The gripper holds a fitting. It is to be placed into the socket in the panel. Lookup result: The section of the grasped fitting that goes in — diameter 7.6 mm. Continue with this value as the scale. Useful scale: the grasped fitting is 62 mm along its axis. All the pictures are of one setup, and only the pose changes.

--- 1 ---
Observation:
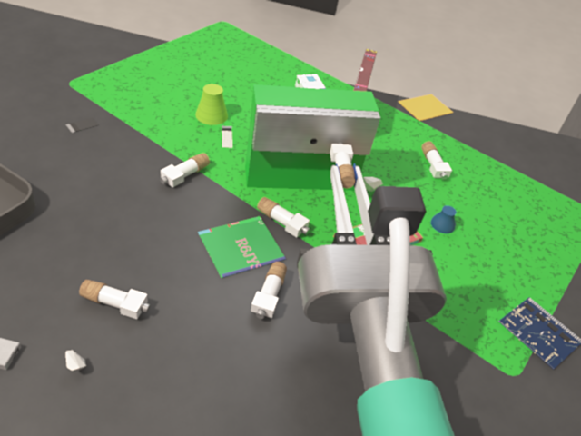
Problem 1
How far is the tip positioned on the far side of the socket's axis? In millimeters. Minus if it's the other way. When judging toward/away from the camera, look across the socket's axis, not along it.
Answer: 13

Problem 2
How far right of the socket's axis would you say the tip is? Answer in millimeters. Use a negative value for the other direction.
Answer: 26

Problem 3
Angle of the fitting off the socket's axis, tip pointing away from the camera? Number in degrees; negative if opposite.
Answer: 3

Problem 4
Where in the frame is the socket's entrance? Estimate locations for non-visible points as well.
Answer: [313, 141]

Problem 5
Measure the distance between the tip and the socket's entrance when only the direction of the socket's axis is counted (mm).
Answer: 2

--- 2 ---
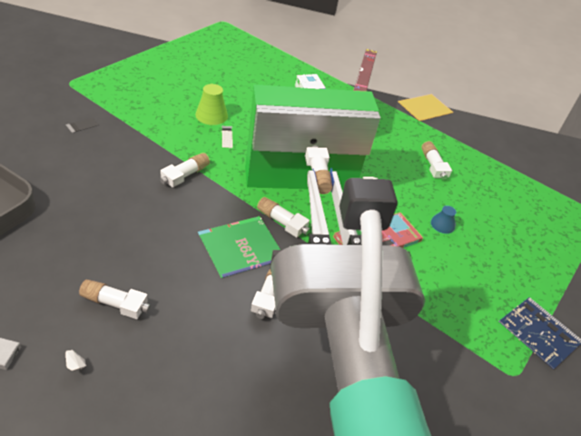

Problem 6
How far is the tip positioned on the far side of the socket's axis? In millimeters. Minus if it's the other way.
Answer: 0

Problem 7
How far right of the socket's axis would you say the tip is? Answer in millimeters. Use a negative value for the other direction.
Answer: 0

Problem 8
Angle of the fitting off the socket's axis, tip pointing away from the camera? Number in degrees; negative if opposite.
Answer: 0

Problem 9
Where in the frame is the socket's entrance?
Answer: [313, 141]

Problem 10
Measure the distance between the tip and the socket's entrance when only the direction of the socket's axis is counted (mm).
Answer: 12

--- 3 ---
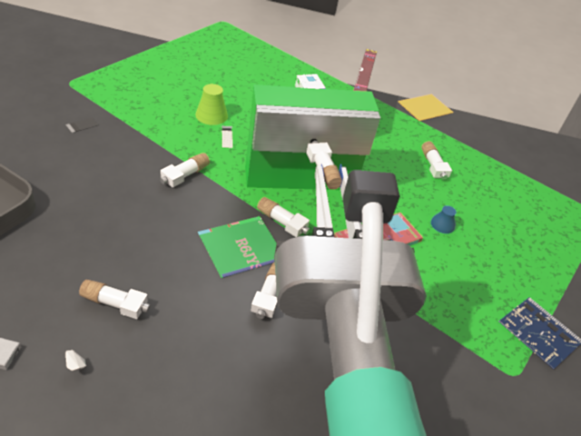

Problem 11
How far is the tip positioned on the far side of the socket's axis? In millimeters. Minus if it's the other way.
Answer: -2

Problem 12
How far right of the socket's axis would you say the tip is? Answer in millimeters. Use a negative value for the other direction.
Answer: 1

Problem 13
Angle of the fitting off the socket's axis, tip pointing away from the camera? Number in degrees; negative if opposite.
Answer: -4

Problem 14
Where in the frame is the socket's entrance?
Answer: [313, 141]

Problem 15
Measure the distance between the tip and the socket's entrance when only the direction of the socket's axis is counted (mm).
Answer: 7

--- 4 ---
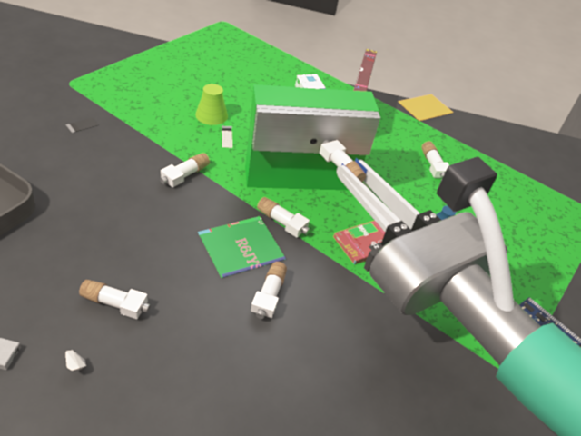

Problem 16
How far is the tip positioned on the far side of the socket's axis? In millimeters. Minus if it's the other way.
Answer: 5

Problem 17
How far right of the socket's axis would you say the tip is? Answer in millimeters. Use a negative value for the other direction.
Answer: 11

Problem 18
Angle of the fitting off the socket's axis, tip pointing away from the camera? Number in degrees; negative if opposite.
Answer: -9

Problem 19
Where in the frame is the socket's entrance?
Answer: [313, 141]

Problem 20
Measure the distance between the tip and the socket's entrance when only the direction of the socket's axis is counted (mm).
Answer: 2

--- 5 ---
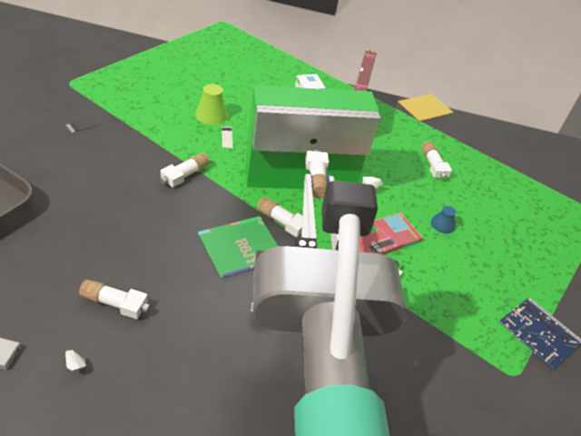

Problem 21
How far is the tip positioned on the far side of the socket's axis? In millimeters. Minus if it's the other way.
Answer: 0

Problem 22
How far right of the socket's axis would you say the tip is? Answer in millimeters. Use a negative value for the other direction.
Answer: 0

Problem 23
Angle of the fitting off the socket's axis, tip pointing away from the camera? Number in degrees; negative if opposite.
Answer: 2

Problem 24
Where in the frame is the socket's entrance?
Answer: [313, 141]

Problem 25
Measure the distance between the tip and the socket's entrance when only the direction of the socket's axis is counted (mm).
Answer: 19

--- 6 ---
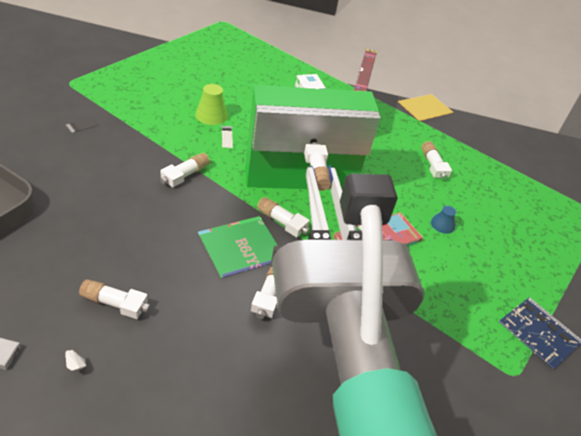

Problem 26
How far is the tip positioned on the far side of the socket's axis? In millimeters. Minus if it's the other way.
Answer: 1

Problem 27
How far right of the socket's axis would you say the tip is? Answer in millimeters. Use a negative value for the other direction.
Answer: 0

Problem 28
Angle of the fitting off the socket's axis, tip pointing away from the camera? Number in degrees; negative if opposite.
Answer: 0

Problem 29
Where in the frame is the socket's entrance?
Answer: [313, 141]

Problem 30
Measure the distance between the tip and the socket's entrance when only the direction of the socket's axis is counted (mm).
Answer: 5

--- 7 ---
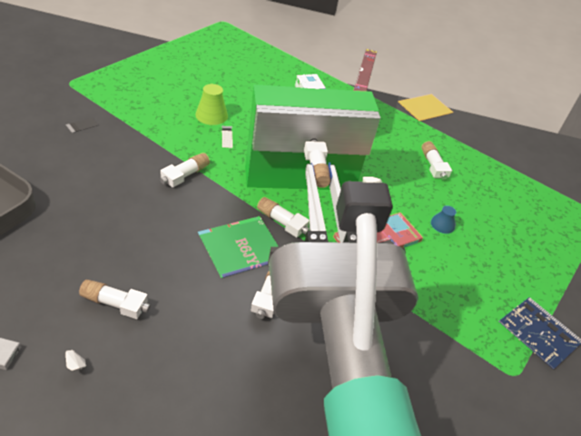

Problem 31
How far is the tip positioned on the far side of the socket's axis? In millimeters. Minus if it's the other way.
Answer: 0

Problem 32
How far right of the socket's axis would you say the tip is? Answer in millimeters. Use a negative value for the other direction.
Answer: 0

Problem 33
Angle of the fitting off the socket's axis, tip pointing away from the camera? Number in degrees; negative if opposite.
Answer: 0

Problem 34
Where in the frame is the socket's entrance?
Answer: [313, 141]

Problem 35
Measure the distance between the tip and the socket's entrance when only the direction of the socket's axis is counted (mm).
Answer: 2

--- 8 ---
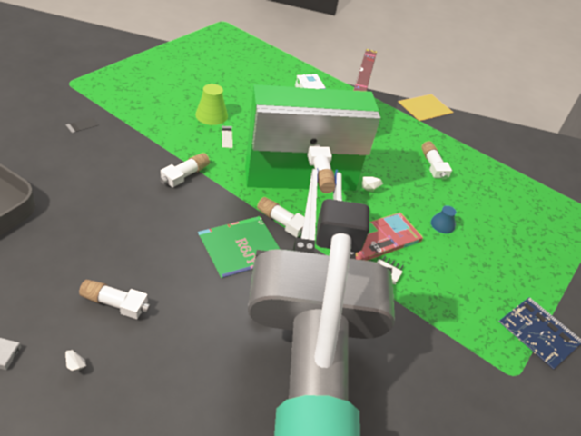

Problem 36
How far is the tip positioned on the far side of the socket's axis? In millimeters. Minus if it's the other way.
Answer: 2

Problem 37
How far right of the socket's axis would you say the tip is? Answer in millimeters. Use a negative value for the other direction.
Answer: 2

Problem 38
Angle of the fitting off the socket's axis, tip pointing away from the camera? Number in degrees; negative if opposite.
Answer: -1

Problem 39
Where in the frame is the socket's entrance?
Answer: [313, 141]

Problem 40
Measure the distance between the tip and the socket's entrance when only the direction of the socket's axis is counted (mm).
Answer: 9
